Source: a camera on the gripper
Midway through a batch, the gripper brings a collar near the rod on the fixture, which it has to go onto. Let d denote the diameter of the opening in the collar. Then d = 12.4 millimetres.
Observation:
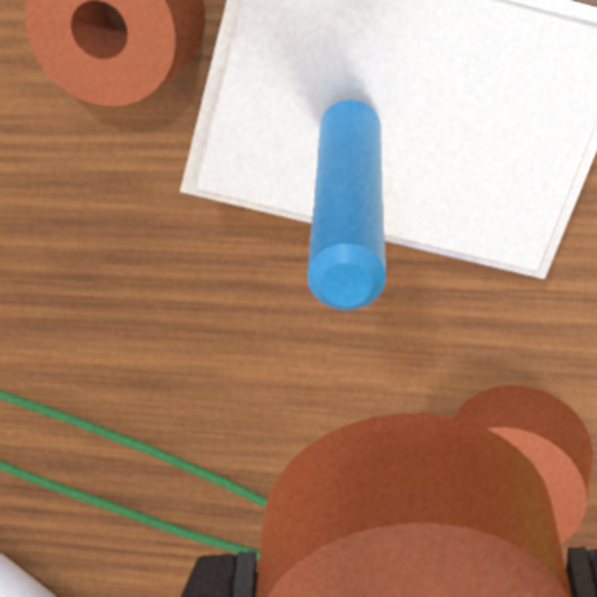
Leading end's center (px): (408, 527)
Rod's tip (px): (346, 284)
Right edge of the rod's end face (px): (372, 284)
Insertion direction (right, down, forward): [-0.02, -0.43, 0.90]
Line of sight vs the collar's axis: 44 degrees
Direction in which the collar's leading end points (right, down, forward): [-0.03, -0.43, 0.90]
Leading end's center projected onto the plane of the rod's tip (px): (398, 290)
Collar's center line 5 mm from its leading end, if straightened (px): (409, 561)
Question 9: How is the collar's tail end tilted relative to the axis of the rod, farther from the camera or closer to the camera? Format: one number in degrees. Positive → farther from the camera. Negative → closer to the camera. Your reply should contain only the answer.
0
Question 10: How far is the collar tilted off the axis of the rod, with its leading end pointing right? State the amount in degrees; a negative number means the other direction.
-1
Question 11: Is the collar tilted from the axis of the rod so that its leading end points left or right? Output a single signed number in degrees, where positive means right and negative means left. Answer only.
-1
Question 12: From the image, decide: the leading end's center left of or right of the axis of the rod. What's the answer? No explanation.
Right
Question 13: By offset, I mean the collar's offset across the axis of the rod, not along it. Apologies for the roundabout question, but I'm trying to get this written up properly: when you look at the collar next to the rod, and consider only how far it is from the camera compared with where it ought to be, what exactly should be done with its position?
Move it closer to the camera
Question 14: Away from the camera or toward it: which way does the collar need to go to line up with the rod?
toward
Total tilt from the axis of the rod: 1 degree
